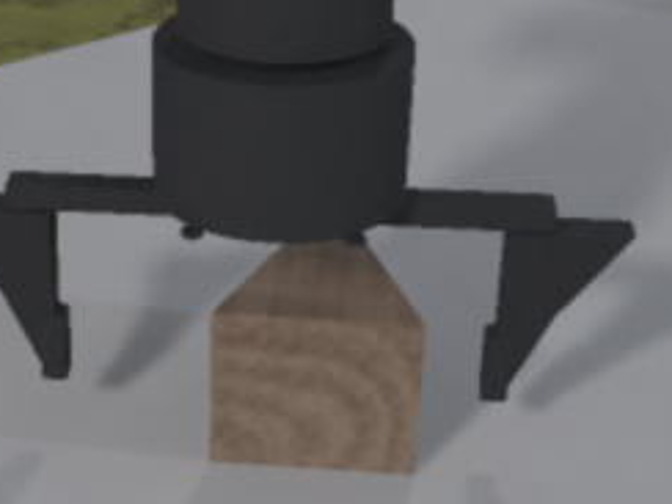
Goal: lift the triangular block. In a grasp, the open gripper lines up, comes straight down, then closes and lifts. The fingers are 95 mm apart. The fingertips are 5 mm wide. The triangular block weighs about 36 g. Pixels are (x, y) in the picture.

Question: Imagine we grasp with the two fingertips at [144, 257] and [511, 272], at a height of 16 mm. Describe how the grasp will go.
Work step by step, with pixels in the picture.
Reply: Way in: clear.
Between the pads: nothing. They close 5 mm to the side of it.
Answer: The fingers miss it, and close on air.
